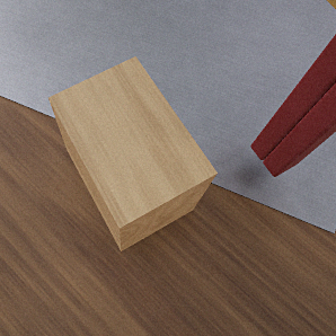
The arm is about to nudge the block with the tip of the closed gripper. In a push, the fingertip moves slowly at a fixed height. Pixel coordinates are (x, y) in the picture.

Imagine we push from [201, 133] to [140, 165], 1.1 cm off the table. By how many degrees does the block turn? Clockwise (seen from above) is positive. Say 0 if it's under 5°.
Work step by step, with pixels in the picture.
In the picture, it goes mostly left.
The center of mass is at [127, 159]. Projected to the push's height, it's at [127, 172].
The push's line passes through the center of mass.
Pushing left, through the center of mass, slides it with almost no turn.
Answer: 0
